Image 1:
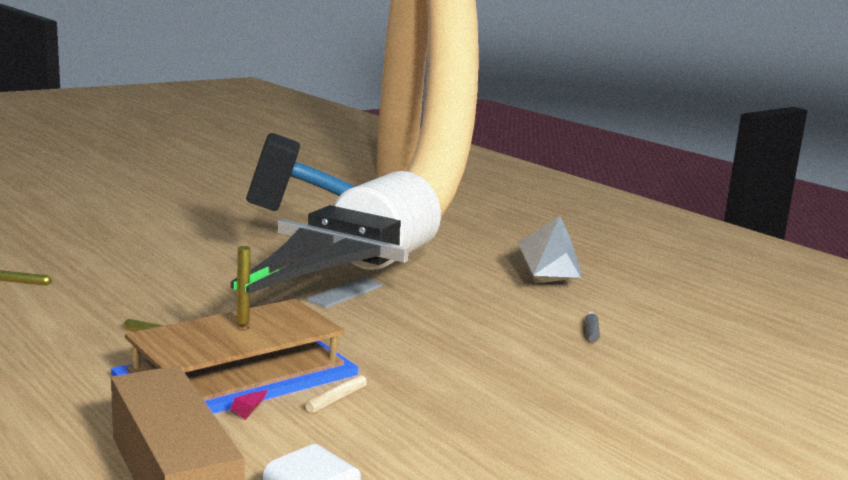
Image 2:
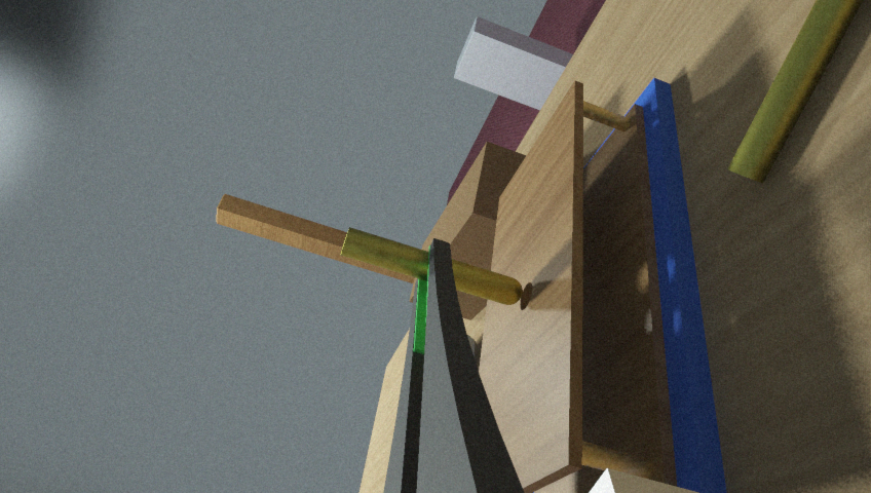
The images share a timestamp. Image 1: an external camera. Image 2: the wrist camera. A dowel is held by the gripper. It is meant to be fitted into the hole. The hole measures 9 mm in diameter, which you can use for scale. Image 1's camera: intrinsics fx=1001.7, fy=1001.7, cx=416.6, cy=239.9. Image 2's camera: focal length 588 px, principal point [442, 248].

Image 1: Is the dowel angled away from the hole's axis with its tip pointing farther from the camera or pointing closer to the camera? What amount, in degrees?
0°
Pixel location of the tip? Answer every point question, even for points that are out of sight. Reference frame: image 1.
[243, 325]
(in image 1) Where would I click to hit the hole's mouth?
[242, 327]
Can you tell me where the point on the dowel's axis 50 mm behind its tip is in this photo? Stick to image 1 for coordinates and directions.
[243, 256]
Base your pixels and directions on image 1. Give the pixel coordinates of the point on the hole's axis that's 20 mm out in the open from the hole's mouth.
[243, 300]
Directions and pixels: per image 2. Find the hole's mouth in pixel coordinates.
[526, 296]
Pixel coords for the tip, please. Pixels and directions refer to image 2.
[521, 294]
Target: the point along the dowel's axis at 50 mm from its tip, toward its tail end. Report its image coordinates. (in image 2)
[364, 246]
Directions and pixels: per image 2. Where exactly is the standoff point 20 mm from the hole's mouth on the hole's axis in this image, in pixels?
[465, 277]
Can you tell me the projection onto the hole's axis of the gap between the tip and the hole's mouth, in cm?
0.2 cm
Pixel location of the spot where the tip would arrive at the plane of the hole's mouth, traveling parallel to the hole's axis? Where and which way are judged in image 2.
[526, 296]
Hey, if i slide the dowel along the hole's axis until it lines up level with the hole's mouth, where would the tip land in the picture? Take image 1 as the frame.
[243, 327]
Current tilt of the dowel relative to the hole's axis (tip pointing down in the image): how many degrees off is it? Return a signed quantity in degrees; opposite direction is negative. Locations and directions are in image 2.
0
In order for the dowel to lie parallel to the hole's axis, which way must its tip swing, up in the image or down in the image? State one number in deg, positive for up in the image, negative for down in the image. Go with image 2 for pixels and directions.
0
